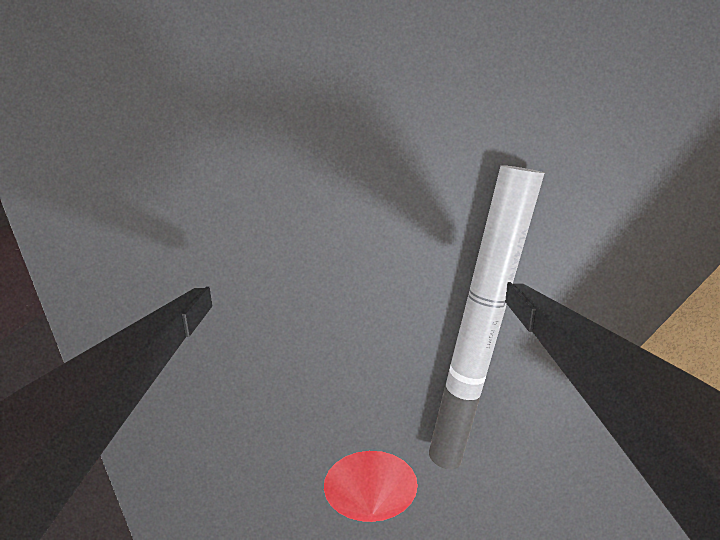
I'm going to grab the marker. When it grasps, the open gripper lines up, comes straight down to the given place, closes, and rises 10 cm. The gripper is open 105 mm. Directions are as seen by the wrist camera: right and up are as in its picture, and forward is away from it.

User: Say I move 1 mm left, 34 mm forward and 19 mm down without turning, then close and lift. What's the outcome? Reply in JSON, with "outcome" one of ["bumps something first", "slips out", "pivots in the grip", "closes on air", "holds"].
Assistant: {"outcome": "bumps something first"}
